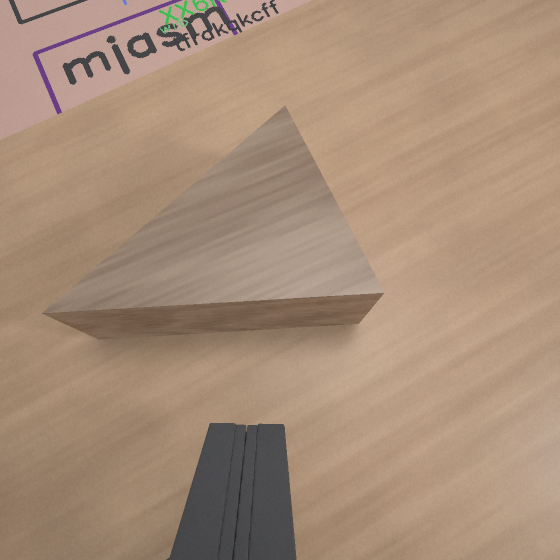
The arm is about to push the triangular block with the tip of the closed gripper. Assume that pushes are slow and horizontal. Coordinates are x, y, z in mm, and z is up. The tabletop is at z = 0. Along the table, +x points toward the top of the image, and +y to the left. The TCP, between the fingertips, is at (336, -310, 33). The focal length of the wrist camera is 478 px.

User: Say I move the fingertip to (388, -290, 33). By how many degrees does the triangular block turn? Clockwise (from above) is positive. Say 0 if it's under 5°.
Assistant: 29
